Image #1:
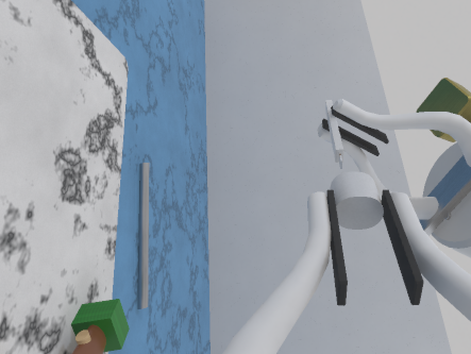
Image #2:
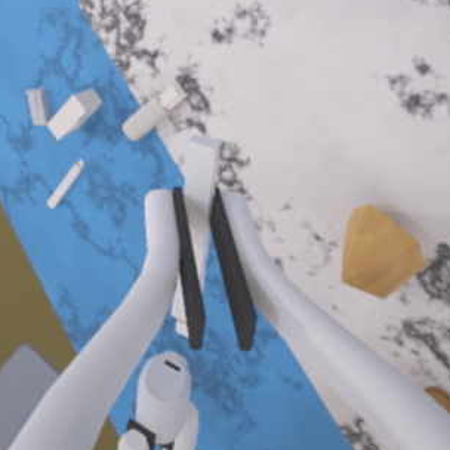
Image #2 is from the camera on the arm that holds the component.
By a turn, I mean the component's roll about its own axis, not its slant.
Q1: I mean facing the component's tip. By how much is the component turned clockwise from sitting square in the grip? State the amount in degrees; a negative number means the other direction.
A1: -31

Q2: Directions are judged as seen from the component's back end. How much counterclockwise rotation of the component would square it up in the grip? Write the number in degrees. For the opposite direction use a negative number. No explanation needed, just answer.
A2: 31

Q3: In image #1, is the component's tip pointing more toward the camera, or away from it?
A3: Toward
